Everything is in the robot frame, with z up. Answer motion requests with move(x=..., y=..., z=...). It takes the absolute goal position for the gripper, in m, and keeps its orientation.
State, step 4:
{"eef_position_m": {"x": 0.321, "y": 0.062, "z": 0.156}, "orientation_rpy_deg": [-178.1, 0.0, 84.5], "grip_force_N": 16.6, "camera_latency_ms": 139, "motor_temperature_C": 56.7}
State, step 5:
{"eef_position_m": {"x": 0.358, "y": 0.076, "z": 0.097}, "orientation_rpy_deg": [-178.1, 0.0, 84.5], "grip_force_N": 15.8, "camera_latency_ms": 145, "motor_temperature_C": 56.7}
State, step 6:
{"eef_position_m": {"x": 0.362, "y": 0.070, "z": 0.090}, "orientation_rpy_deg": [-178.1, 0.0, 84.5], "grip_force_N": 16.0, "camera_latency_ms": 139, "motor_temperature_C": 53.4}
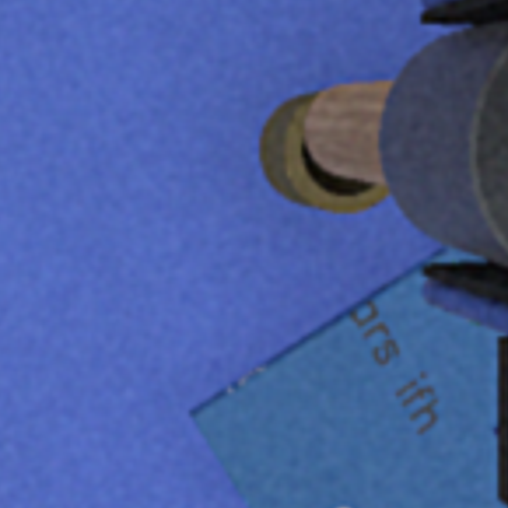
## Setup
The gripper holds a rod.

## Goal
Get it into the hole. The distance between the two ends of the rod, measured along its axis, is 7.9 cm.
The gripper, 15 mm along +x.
move(x=0.377, y=0.070, z=0.090)
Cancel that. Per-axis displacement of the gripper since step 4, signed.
{"x": 0.041, "y": 0.008, "z": -0.066}
